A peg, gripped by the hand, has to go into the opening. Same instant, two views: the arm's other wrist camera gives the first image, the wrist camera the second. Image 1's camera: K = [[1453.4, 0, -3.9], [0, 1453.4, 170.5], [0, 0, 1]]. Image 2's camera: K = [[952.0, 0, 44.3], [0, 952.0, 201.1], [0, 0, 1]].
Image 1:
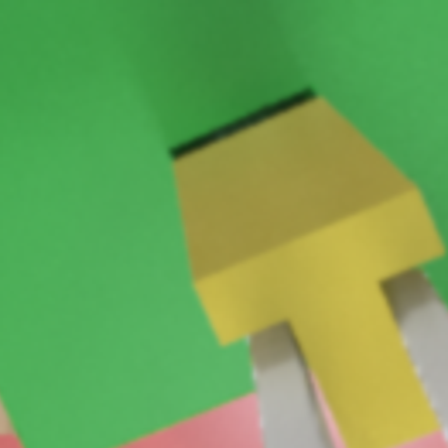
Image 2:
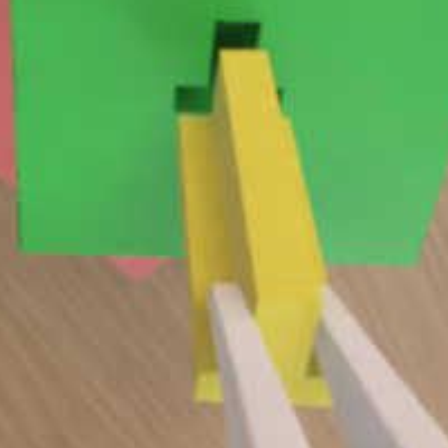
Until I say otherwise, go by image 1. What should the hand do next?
It's lined up and straight, so push it straight in.
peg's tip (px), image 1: [278, 201]
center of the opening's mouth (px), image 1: [270, 187]
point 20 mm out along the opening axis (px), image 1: [282, 210]
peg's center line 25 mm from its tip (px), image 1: [295, 234]
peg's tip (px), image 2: [236, 98]
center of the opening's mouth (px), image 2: [231, 70]
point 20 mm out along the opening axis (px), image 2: [239, 116]
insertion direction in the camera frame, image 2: [0.06, -0.63, 0.77]
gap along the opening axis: 13 mm
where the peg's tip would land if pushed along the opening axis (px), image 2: [231, 70]
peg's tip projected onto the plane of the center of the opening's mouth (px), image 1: [270, 187]
